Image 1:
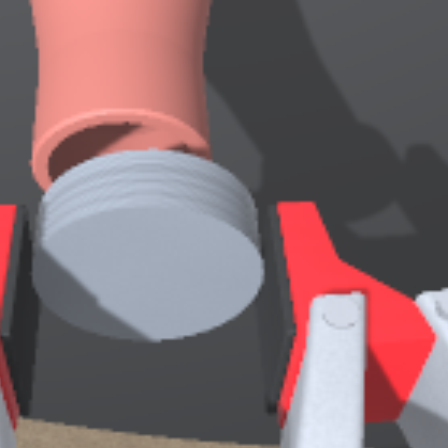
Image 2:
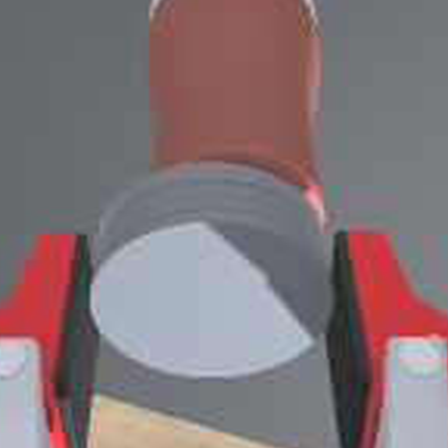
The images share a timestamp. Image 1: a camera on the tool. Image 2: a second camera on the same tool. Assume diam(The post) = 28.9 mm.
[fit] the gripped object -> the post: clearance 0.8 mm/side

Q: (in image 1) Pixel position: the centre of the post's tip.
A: [121, 170]
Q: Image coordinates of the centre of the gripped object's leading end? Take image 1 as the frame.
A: [147, 224]
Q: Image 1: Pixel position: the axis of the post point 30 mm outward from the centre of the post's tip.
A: [123, 337]
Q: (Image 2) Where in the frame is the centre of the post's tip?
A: [235, 221]
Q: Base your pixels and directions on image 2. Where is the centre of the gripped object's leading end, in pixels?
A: [211, 242]
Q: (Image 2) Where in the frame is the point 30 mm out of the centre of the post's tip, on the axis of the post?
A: [238, 380]
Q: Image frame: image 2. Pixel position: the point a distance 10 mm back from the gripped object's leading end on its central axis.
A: [211, 298]
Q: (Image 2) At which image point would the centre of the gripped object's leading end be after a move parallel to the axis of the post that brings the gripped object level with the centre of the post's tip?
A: [211, 205]
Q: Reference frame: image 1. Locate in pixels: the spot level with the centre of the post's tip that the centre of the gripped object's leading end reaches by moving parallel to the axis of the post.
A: [145, 181]
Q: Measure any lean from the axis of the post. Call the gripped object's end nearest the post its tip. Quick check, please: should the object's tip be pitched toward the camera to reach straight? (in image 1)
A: Yes
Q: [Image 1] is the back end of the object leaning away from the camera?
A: no
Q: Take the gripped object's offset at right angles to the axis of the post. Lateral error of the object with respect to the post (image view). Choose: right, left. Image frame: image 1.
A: Right
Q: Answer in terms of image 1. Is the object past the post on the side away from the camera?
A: Yes
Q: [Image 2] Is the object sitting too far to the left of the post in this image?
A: Yes
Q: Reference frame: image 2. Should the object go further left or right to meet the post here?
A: right
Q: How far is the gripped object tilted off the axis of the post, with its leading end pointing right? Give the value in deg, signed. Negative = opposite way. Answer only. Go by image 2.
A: -1
